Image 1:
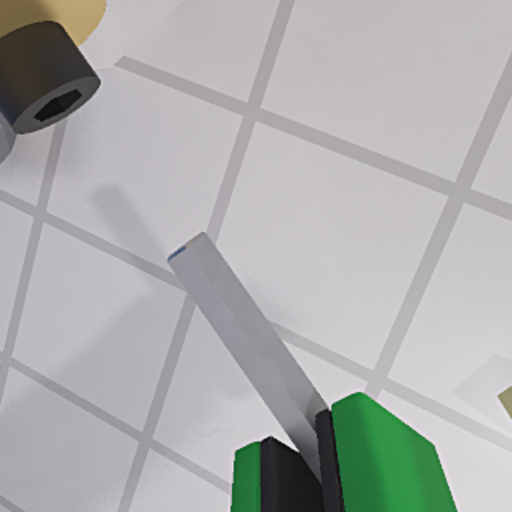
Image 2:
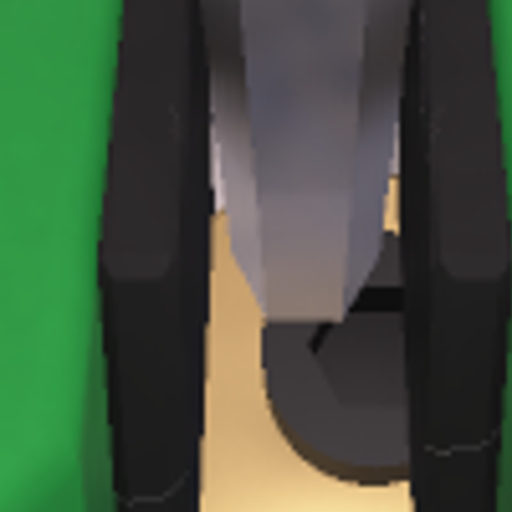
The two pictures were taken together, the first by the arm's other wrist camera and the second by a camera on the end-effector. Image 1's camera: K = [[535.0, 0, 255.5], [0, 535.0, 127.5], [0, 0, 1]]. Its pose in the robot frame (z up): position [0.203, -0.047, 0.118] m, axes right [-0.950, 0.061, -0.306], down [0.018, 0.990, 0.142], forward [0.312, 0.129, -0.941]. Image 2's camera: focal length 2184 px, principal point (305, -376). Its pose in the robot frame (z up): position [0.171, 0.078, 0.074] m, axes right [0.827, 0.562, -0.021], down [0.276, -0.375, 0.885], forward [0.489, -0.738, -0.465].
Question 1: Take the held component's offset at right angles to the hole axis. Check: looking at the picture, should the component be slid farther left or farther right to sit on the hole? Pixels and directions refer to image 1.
Farther left
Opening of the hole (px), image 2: (375, 345)
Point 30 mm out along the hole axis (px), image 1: (170, 266)
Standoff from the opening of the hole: 28 mm
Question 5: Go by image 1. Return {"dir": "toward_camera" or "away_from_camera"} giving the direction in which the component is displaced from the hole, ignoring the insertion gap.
{"dir": "toward_camera"}
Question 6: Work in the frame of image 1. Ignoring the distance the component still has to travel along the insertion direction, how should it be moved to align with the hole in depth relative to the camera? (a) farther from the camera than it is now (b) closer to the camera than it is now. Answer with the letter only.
a
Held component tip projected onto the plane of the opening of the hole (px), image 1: (76, 88)
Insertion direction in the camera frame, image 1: [-0.59, -0.81, 0.07]
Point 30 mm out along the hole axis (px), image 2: (389, 247)
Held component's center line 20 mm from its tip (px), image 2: (305, 163)
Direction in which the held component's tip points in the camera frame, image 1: [-0.58, -0.81, 0.07]
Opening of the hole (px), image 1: (58, 105)
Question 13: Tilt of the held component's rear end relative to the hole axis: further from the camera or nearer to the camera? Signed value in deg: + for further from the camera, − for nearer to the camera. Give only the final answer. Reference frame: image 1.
0
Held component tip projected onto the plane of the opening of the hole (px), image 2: (306, 348)
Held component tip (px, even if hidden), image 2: (305, 256)
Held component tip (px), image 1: (185, 244)
